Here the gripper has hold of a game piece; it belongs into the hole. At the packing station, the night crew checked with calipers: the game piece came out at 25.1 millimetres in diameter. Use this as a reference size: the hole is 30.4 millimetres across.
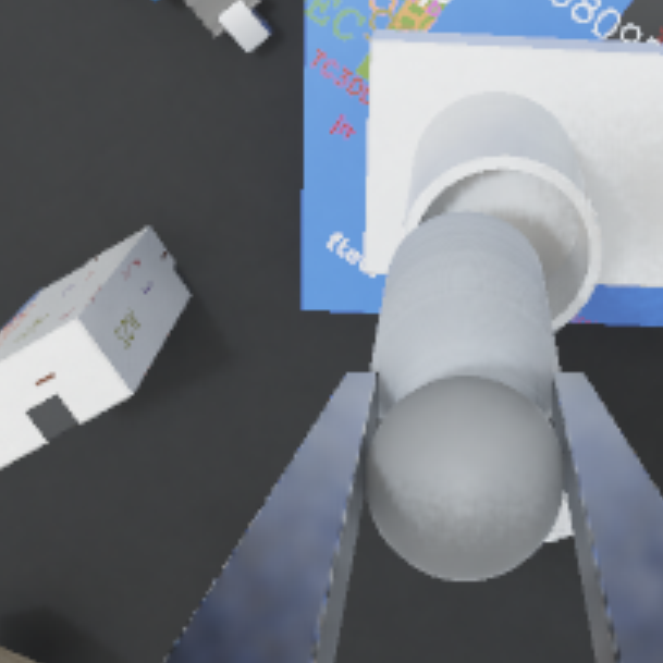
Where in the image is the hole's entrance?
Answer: (501, 254)
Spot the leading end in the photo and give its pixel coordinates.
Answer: (465, 285)
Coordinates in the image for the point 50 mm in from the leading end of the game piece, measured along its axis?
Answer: (465, 435)
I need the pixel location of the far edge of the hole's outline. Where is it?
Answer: (504, 336)
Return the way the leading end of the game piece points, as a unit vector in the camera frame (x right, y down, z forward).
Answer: [0.00, -0.29, 0.96]
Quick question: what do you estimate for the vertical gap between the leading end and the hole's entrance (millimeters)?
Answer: 15 mm
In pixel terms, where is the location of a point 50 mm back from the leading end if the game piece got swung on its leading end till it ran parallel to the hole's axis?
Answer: (465, 435)
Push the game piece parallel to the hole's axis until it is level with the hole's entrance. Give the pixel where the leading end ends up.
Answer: (465, 253)
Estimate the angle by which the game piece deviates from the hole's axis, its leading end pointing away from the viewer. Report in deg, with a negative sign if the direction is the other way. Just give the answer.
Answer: 0.0
